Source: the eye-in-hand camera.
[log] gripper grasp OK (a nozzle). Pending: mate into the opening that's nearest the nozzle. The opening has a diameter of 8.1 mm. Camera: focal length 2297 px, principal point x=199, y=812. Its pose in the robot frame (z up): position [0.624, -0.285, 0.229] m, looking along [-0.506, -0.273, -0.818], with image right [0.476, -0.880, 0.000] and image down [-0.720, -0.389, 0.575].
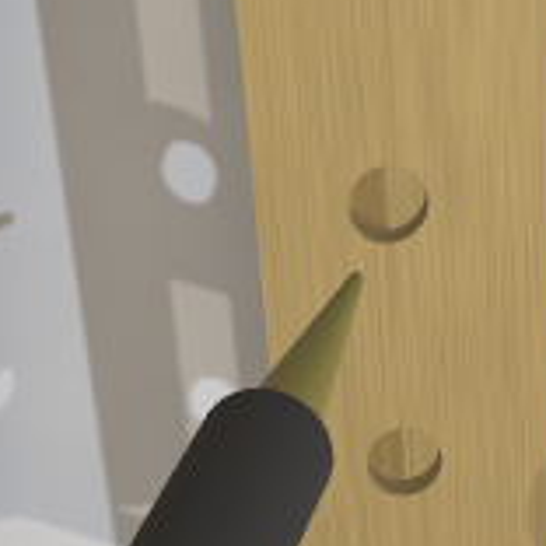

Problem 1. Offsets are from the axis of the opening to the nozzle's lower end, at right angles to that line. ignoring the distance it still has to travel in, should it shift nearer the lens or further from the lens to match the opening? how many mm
further from the lens, 3.7 mm
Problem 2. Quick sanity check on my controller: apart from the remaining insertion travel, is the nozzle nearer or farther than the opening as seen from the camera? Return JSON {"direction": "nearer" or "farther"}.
{"direction": "nearer"}
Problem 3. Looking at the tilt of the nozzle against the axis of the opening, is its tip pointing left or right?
Right
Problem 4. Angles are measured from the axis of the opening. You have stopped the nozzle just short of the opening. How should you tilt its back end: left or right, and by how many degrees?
Right, 14°
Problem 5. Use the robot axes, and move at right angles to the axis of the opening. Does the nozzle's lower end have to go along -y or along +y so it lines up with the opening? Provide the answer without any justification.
-y
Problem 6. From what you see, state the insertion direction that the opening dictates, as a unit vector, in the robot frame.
[0.00, 0.00, -1.00]
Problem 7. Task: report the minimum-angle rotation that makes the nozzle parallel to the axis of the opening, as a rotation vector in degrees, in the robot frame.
[13, 7, 0]
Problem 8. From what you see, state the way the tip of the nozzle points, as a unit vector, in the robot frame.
[0.12, -0.22, -0.97]
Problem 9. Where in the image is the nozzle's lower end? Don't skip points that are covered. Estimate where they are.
x=356, y=279
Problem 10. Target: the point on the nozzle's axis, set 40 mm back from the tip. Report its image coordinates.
x=253, y=475
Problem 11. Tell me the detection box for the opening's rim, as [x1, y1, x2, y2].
[348, 165, 428, 243]
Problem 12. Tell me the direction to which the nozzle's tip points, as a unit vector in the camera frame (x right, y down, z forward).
[0.25, -0.56, 0.79]
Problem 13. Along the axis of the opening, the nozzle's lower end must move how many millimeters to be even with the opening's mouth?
26.4 mm
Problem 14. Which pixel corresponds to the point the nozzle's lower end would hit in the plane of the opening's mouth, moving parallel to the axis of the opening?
x=341, y=177
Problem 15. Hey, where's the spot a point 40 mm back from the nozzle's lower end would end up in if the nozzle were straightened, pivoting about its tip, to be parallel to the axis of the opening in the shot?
x=385, y=481
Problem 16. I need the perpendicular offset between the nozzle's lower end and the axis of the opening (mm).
5.5 mm
